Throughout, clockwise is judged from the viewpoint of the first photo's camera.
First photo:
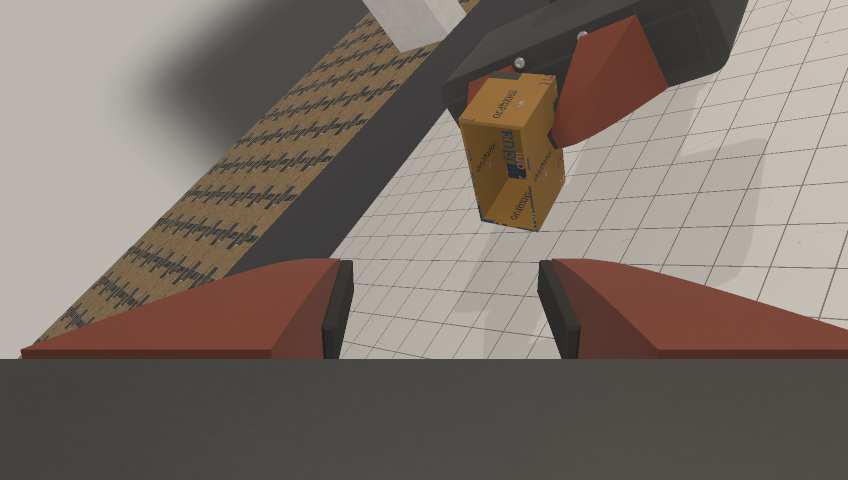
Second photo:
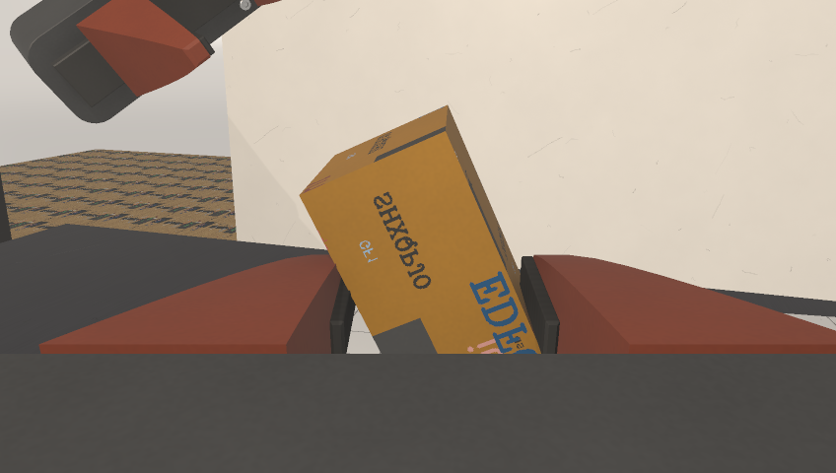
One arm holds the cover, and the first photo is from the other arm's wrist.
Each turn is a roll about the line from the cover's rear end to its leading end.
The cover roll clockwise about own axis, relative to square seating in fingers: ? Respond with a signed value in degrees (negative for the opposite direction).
24.3
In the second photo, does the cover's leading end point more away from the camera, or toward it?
away
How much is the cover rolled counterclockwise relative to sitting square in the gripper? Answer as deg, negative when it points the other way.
-24.3
